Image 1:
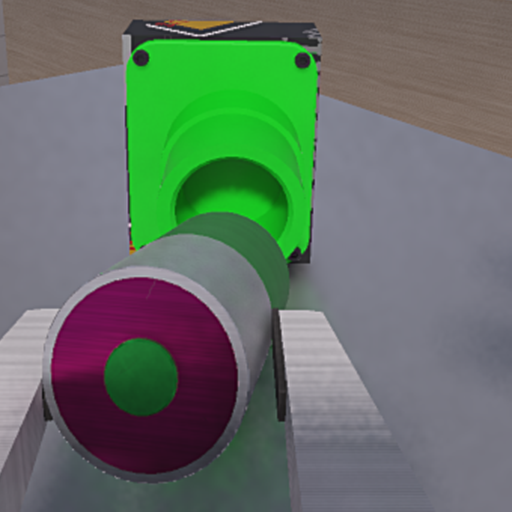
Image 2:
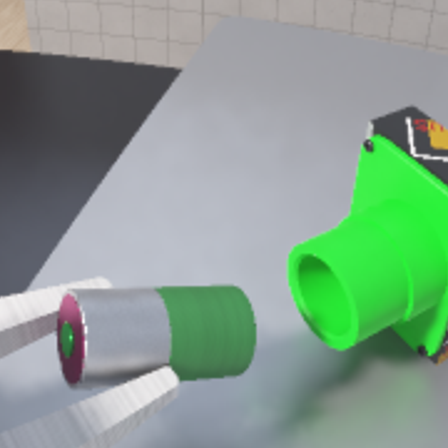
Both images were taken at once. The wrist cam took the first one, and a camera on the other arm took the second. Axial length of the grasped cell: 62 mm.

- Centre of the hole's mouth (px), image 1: (231, 213)
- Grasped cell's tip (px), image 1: (221, 280)
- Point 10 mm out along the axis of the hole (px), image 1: (231, 230)
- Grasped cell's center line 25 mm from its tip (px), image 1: (196, 309)
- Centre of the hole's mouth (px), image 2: (320, 297)
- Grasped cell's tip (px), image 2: (233, 330)
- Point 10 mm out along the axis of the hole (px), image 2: (300, 307)
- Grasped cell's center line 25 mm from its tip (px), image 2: (170, 334)
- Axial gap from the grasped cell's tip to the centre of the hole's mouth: 38.6 mm
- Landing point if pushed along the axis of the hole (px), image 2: (317, 289)
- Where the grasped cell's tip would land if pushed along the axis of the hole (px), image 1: (223, 206)
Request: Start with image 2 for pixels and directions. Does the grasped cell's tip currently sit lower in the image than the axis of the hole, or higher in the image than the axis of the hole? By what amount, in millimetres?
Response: 3.2 mm higher
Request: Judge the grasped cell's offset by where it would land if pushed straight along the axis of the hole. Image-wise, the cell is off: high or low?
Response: High
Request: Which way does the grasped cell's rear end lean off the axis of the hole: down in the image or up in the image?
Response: Up
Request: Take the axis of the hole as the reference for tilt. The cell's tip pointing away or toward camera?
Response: away
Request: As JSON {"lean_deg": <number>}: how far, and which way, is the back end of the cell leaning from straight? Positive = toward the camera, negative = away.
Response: {"lean_deg": 10}
